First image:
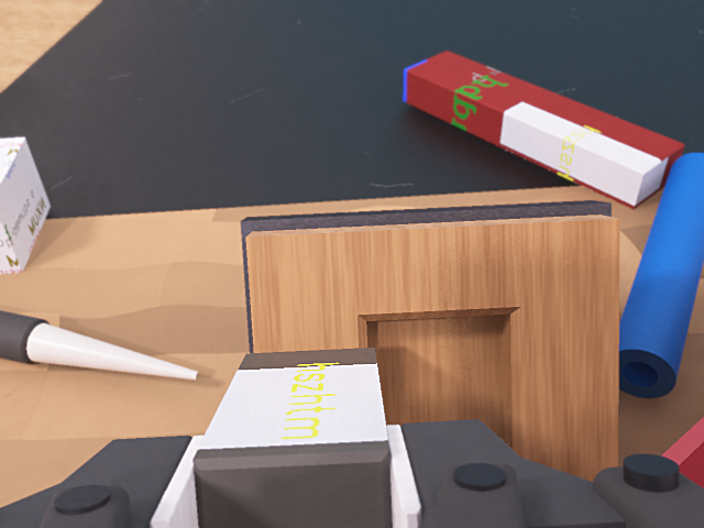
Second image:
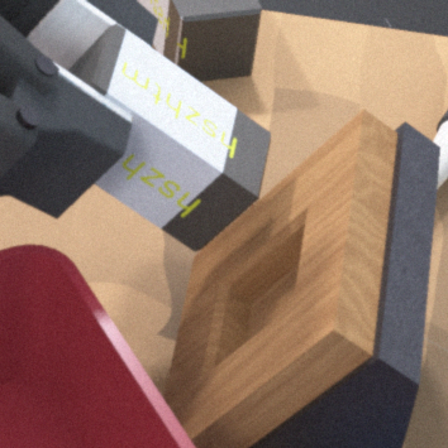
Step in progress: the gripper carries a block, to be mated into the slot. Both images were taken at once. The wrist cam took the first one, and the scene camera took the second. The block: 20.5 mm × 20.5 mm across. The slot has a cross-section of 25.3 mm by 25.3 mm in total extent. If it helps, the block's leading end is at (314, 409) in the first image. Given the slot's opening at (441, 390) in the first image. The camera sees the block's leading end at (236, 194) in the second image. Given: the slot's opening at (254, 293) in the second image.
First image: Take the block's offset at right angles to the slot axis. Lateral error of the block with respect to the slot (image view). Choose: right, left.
Left
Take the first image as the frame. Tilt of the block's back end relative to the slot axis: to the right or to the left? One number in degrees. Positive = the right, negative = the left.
-1
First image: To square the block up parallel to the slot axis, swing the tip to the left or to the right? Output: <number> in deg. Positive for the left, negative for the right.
1
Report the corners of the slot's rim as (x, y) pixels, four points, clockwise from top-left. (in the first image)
(366, 323), (512, 316), (514, 454), (373, 462)
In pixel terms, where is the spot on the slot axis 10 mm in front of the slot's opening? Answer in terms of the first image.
(451, 410)
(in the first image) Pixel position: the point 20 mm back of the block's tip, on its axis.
(307, 462)
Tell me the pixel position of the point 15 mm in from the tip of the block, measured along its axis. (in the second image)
(178, 154)
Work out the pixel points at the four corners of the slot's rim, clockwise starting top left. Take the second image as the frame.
(223, 282), (302, 216), (288, 304), (206, 369)
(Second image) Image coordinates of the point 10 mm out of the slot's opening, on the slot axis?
(214, 266)
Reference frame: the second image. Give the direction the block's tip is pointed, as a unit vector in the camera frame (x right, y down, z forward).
[0.80, 0.51, 0.30]
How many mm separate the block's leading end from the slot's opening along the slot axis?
9 mm
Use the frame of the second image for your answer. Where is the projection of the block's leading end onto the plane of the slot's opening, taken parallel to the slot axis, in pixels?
(269, 217)
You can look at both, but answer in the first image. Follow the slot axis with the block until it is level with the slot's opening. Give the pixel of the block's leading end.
(315, 392)
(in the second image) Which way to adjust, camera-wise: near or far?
Near.
